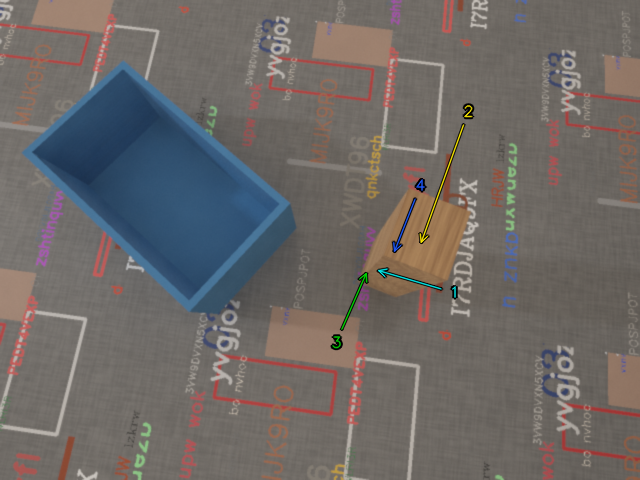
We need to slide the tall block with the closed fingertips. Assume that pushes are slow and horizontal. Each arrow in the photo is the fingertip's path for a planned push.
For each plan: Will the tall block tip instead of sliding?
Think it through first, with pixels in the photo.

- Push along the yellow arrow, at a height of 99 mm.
Center of mass: (400, 255)
Path: (463, 124) to (421, 242)
The push is 99 mm up, and the edge of the base is 15 mm past the center of mass.
Tipping takes table friction over about 0.2, and most tables have more.
Answer: Yes.
